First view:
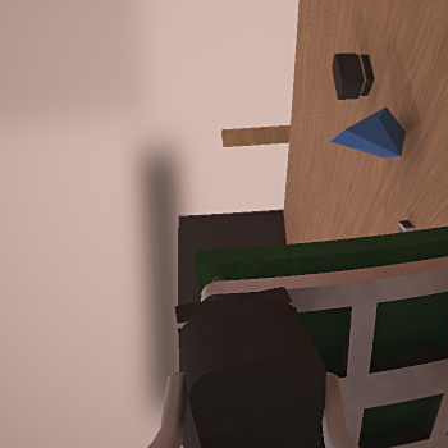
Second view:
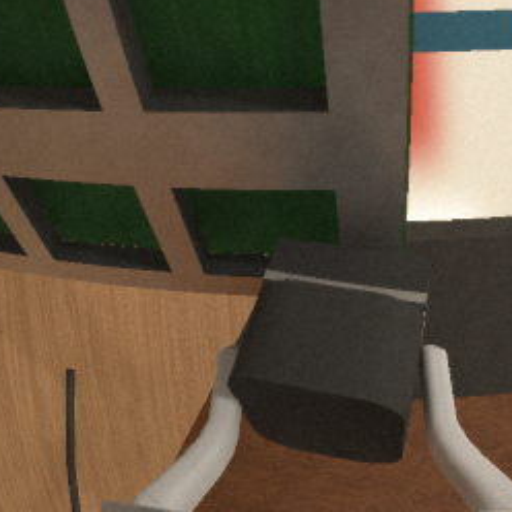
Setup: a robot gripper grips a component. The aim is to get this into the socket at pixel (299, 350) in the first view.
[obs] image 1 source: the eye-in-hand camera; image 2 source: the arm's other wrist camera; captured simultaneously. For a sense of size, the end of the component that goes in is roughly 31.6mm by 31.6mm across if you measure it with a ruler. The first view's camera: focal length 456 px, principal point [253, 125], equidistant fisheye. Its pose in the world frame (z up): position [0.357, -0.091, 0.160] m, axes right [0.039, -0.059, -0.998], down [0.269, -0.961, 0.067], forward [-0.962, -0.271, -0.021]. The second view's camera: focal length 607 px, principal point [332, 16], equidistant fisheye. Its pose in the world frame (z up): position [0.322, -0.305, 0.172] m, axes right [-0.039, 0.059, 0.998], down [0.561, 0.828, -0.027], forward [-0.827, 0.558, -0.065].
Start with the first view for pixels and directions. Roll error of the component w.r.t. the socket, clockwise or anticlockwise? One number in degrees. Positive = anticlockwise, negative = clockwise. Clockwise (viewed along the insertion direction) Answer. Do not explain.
1

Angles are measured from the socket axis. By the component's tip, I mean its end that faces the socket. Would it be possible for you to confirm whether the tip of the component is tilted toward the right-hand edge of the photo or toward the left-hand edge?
It is tilted toward the left-hand edge.

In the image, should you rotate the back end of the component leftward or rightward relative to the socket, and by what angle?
Leftward, 11°

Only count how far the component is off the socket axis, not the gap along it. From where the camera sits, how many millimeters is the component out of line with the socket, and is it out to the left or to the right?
20 mm, to the left

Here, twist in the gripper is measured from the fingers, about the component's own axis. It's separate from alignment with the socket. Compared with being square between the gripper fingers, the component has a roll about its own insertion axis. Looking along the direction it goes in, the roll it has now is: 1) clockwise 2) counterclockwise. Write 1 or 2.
2

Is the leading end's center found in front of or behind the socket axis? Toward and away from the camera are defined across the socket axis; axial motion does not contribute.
in front

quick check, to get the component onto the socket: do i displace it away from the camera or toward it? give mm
away from the camera, 13 mm
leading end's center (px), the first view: [234, 335]
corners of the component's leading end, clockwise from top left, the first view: [177, 305], [280, 286], [284, 358], [192, 376]
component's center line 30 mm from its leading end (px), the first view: [258, 408]
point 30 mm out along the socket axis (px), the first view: [312, 421]
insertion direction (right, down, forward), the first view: [-0.04, -0.27, 0.96]
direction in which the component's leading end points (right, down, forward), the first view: [-0.23, -0.25, 0.94]
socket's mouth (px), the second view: [262, 238]
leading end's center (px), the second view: [357, 284]
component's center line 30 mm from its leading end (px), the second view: [326, 407]
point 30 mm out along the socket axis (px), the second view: [245, 365]
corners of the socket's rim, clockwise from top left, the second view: [170, 187], [335, 190], [343, 278], [204, 274]
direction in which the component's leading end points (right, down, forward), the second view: [0.23, -0.56, 0.80]
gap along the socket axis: 4 mm
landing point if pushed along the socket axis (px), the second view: [357, 269]
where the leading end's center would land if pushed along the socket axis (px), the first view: [234, 326]

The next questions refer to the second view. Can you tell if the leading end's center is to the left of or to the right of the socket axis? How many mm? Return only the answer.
right, 21 mm

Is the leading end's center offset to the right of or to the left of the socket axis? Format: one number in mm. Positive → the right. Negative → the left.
21
